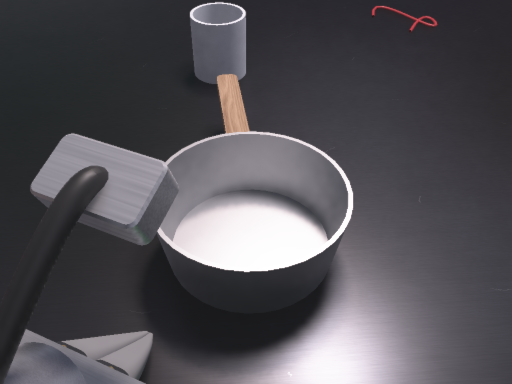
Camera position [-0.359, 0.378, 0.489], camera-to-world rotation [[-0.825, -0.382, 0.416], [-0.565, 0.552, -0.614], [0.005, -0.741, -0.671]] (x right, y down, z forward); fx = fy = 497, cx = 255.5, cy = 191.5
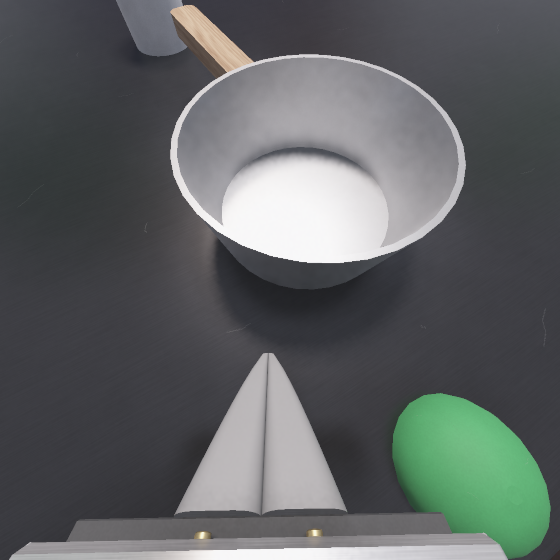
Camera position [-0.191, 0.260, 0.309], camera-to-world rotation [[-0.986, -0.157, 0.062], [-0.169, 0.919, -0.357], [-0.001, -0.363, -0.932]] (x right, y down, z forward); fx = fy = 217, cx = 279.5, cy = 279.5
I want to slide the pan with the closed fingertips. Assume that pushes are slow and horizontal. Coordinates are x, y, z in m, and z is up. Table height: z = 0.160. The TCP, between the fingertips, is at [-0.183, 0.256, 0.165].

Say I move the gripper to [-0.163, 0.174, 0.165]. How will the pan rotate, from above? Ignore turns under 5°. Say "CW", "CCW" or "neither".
CW
